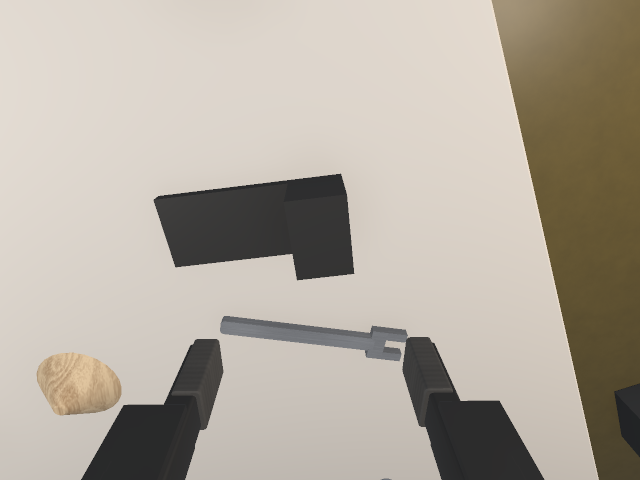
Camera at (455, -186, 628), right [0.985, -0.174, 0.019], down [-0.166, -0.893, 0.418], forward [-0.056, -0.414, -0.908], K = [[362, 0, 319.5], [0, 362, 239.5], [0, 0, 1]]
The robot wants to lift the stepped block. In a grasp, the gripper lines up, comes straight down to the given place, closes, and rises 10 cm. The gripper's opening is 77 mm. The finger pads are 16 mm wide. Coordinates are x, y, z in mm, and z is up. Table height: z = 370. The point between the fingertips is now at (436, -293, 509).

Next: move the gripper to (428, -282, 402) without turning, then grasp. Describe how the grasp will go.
It's held firmly, and lifts cleanly.

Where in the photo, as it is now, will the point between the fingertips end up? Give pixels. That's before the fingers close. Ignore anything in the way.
(298, 233)

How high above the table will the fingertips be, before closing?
32 mm
